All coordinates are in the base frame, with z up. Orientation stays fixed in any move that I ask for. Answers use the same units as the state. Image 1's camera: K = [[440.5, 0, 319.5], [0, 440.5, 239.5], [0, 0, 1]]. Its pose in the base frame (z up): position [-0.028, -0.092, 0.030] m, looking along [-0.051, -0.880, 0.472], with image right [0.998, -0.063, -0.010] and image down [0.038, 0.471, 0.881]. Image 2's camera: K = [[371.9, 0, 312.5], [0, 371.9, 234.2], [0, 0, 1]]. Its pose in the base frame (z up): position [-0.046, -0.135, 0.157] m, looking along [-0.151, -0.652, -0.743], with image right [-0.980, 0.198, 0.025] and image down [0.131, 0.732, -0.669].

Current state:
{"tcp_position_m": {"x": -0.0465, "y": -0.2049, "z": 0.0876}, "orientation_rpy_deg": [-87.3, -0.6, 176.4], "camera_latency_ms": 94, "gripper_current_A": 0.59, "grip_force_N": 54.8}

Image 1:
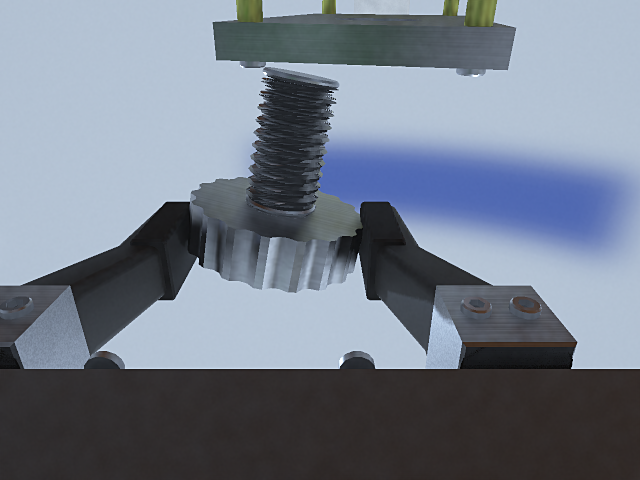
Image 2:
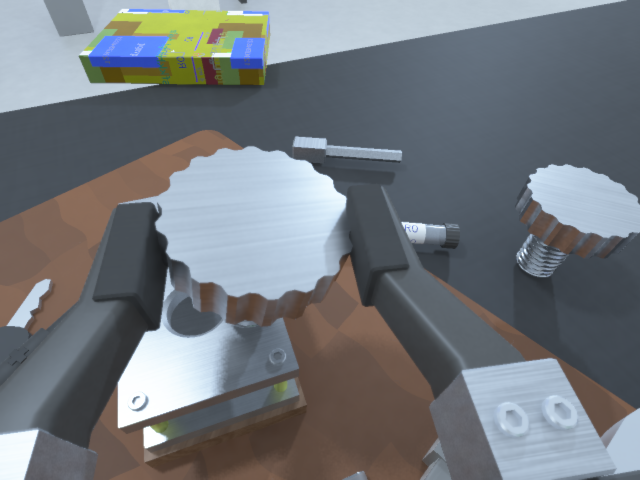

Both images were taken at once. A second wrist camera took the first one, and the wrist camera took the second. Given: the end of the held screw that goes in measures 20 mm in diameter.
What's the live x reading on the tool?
-0.0465
